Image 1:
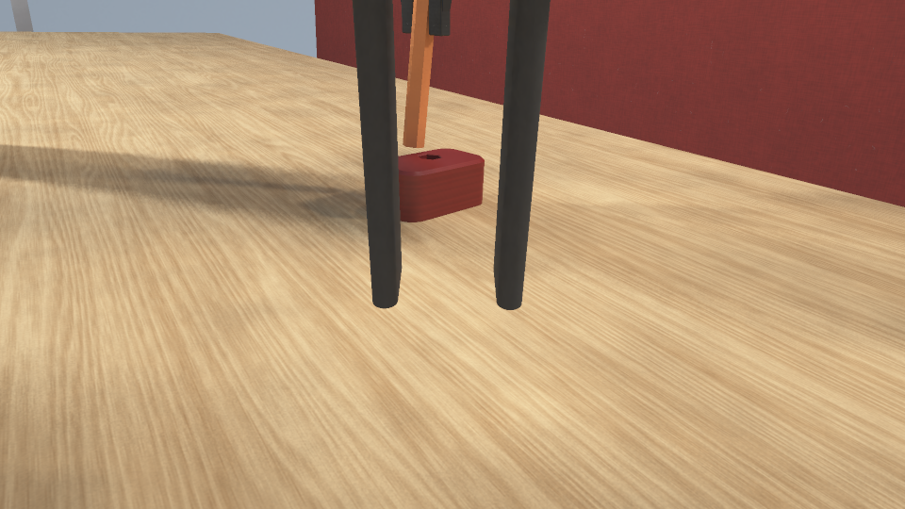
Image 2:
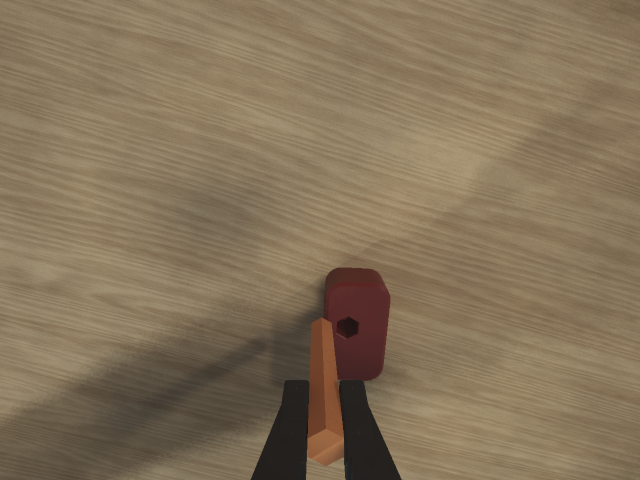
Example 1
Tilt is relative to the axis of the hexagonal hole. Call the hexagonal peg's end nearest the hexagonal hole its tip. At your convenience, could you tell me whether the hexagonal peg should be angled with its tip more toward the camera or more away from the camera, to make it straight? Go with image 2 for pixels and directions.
Toward
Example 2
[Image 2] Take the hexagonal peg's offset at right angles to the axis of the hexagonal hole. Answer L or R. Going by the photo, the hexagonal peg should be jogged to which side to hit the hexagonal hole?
R
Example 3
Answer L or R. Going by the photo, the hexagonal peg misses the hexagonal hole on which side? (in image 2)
L
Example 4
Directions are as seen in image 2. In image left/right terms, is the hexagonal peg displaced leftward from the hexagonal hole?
Yes
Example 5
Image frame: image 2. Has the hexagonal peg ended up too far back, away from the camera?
No
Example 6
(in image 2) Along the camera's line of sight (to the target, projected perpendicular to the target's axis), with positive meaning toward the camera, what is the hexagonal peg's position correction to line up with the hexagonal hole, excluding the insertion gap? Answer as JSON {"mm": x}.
{"mm": -2.6}
